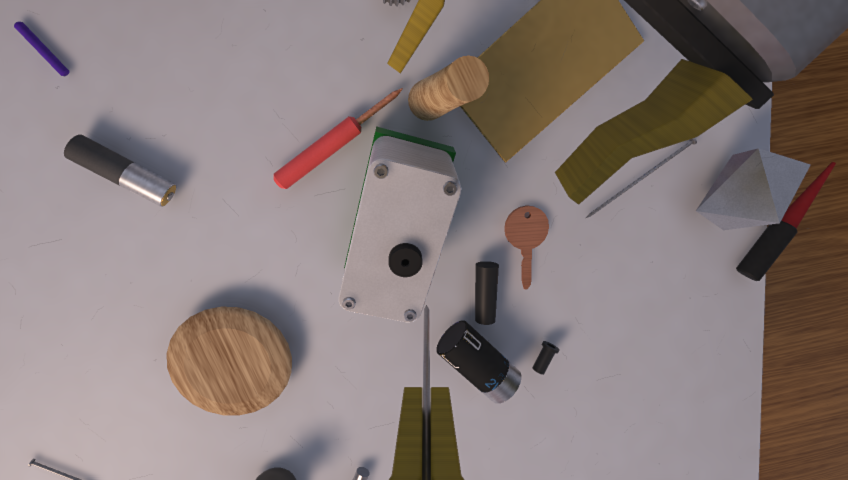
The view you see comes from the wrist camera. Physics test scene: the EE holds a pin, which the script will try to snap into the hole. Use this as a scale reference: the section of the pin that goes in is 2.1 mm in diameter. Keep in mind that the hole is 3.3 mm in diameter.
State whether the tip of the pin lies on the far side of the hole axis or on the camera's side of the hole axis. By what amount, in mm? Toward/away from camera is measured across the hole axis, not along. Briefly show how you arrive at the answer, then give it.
Tip at [426, 305], hole at [405, 263]
Gap along the axis ≈ 40.4 mm
Pushed straight in, it lands at [421, 255]
Its miss has a component of 6.8 px towards the camera
Scale that way ≈ 1.93 px/mm
Offset = 6.8 / 1.93 = 3.5 mm
=> camera's side, 3.5 mm
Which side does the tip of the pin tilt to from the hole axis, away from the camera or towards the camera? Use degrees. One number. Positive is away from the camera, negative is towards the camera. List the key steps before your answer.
If it were straight, the pin would be seen about 34° from end-on
It's seen about 34° from end-on
Its tail end leans 34 - 34 = 0°
=> 0
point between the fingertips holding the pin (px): [426, 409]
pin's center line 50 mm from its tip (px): [426, 407]
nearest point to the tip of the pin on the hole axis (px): [406, 314]
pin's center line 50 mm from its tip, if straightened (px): [436, 407]
